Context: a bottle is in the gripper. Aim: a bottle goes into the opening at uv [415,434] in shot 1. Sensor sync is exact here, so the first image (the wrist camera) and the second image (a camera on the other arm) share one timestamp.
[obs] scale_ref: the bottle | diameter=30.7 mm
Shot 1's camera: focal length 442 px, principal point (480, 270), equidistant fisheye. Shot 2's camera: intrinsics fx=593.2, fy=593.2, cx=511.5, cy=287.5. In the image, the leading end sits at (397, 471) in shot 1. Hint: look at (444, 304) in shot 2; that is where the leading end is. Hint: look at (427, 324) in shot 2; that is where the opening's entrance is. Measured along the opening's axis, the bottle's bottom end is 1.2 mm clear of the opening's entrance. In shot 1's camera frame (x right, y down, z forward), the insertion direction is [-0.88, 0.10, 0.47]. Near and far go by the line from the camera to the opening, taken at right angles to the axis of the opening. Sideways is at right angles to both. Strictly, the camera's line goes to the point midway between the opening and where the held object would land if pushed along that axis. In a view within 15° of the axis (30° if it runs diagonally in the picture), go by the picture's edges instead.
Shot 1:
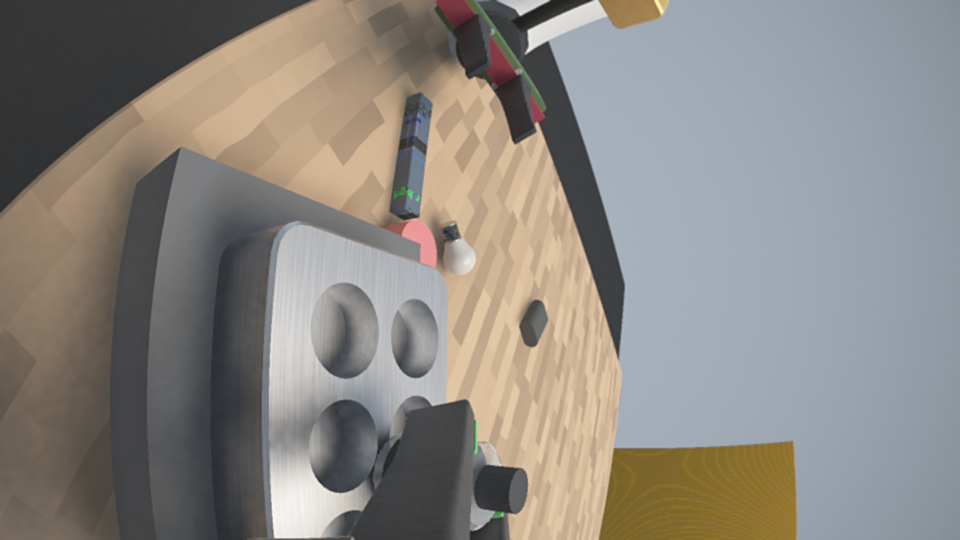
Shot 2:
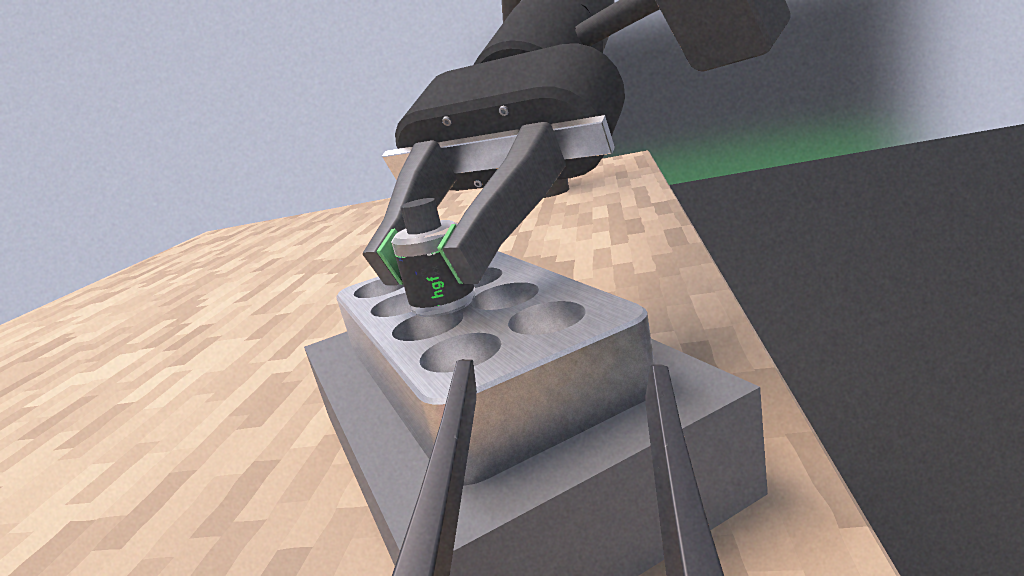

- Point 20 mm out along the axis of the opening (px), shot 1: (459, 439)
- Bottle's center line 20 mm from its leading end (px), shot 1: (442, 480)
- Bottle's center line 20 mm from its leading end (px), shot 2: (433, 264)
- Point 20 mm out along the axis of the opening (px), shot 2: (416, 281)
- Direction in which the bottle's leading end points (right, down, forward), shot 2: [0.20, 0.92, 0.33]
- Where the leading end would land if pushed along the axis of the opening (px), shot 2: (444, 307)
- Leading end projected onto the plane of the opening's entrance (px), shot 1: (394, 471)
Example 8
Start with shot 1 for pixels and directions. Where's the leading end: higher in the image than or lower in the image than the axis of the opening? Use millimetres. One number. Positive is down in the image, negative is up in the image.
+15.5
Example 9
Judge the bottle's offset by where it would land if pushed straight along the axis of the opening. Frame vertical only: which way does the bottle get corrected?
Toward the top
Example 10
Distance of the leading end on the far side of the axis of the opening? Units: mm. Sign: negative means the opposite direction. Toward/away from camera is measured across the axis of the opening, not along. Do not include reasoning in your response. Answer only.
-9.4
